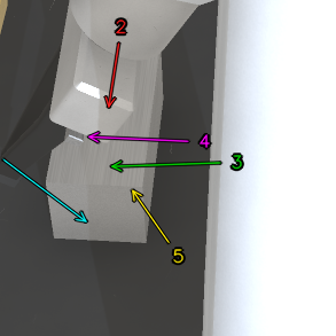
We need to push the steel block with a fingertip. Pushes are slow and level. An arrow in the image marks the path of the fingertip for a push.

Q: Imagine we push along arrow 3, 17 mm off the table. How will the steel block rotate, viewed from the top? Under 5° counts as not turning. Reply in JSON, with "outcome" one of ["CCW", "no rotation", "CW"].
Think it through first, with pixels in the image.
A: The push goes from [220, 162] to [112, 166].
In the image, it goes mostly left.
The center of mass is at [108, 137]. Projected to the push's height, it's at [109, 147].
The push's line passes below the center of mass.
Pushing left, below the center of mass, turns it clockwise.
Answer: {"outcome": "CW"}
